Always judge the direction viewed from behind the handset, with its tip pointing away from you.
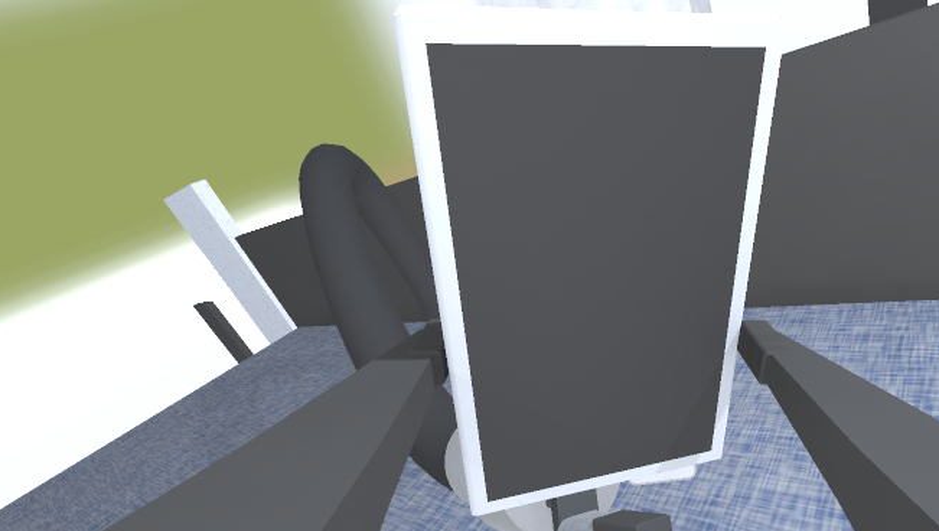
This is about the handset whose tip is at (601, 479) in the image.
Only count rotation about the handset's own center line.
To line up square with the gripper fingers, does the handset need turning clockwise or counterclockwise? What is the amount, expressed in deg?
15.8° clockwise

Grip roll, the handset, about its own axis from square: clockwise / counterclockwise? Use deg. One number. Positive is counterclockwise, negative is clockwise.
+15.8

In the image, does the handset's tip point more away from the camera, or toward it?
away
